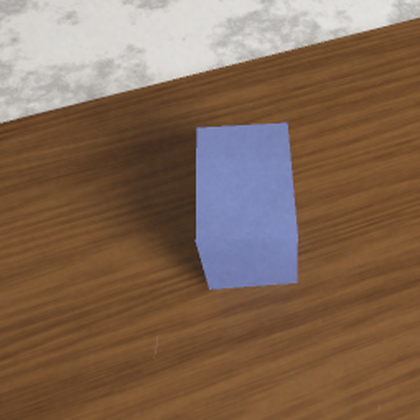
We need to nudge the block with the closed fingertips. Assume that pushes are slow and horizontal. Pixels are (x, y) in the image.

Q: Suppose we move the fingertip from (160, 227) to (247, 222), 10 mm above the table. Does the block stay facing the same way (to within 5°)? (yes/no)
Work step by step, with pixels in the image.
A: In the image, it goes mostly right.
The center of mass is at (248, 207). Projected to the push's height, it's at (249, 221).
The push's line passes through the center of mass.
Pushing right, through the center of mass, slides it with almost no turn.
Answer: yes
